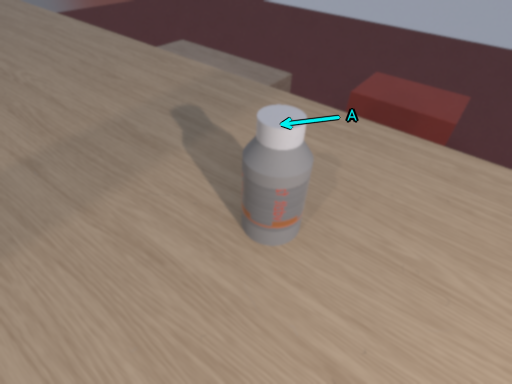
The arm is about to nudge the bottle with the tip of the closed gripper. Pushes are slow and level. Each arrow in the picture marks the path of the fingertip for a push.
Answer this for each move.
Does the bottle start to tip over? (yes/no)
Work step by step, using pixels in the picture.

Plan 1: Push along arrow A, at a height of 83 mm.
Center of mass: (274, 183)
Path: (338, 117) to (282, 124)
The push is 83 mm up, and the edge of the base is 22 mm past the center of mass.
Tipping takes table friction over about 0.3, and most tables have more.
Answer: yes
